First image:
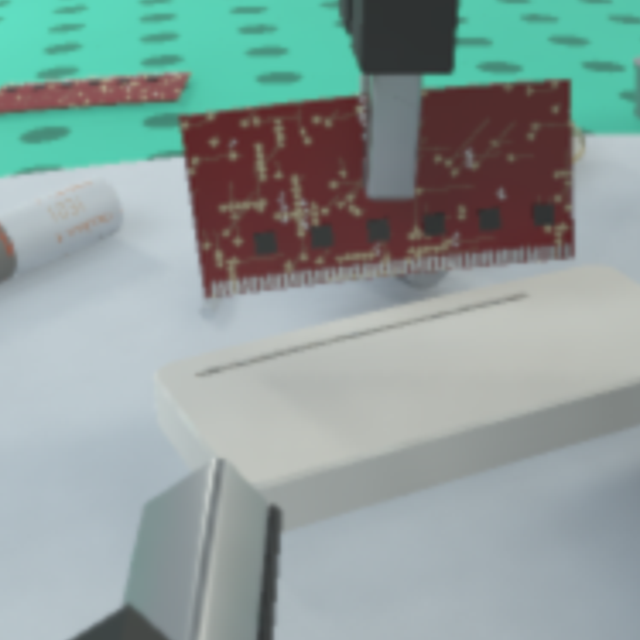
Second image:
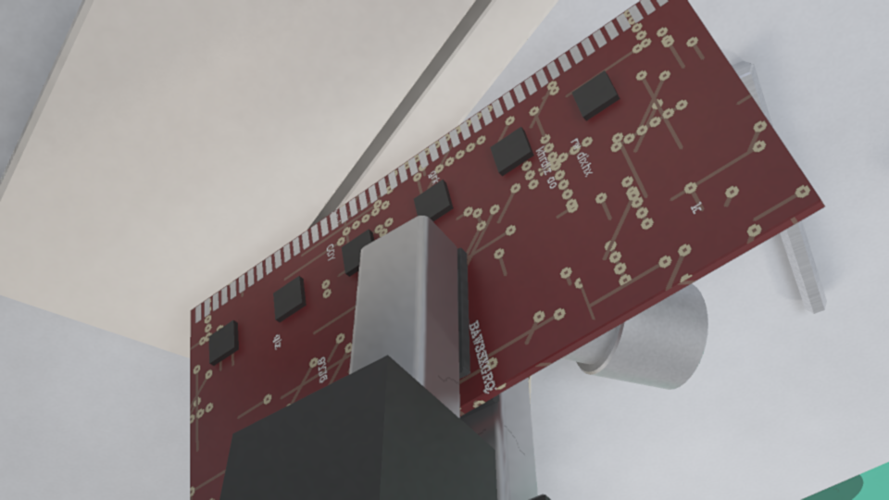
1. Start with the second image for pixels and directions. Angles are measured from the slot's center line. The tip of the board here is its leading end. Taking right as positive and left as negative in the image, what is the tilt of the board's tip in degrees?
-6°

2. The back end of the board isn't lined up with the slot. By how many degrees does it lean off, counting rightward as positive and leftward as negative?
+6°

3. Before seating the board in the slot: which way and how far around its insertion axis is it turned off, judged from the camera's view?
clockwise 20°

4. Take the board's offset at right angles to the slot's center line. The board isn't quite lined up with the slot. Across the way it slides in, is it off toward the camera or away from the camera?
away

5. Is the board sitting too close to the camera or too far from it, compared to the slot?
Too far

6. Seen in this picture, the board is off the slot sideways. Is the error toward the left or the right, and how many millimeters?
Toward the left, 3 mm

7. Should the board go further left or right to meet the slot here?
right

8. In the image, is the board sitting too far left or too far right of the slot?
Left

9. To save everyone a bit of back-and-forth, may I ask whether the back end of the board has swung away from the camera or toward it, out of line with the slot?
Away
